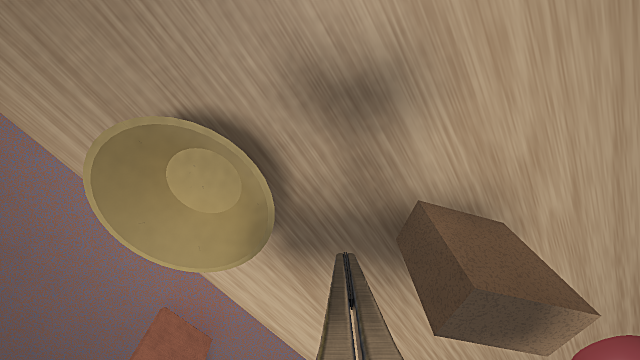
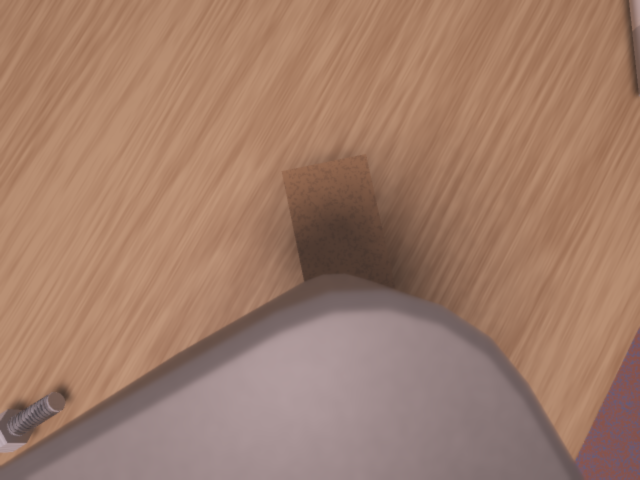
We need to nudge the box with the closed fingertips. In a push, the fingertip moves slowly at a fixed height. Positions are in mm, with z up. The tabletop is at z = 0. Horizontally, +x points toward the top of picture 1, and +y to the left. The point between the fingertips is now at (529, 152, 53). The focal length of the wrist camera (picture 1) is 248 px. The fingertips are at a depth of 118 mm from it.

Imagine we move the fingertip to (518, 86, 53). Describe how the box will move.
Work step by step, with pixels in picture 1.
The push goes from (345, 257) to (475, 273).
In picture 1, it goes mostly right.
The center of mass is at (474, 268). Projected to the push's height, it's at (494, 296).
The push's line passes above the center of mass.
Pushing right, above the center of mass, turns it clockwise.
Answer: It slides, and turns clockwise by about 15° (seen from above).
